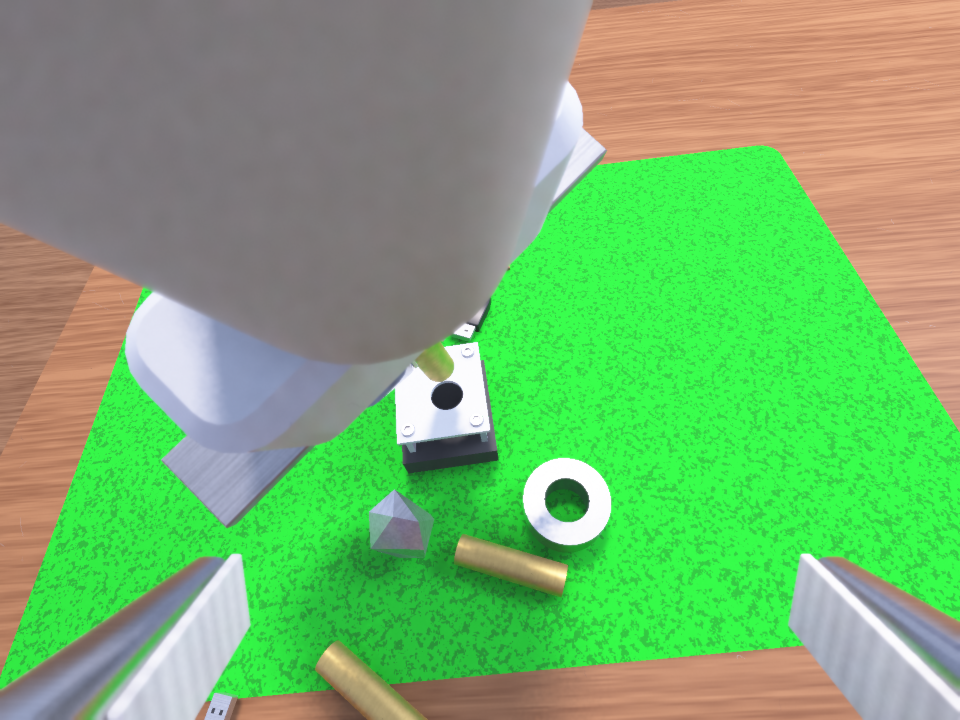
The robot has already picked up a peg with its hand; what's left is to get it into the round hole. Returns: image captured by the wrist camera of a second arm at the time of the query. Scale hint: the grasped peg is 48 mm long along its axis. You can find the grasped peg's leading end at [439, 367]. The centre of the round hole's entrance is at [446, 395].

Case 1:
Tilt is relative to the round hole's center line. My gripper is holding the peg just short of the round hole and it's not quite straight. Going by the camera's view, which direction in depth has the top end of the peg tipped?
Toward the camera
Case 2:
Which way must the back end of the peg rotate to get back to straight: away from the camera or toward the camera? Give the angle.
Away from the camera, 6°
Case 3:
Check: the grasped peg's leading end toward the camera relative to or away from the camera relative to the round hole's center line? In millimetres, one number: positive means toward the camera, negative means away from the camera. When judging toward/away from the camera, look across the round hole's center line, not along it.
0
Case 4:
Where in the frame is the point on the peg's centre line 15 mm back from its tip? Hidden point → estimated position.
[428, 353]
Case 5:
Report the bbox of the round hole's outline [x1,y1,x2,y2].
[430, 380, 463, 409]
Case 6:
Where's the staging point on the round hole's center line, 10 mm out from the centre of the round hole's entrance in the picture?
[443, 384]
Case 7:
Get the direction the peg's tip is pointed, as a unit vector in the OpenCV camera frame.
[0.22, 0.38, 0.90]
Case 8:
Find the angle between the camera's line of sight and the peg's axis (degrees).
28°
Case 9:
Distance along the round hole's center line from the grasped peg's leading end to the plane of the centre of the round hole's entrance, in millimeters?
26 mm
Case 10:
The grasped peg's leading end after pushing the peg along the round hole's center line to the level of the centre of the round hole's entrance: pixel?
[447, 395]
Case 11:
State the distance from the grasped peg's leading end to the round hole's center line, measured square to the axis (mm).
0 mm
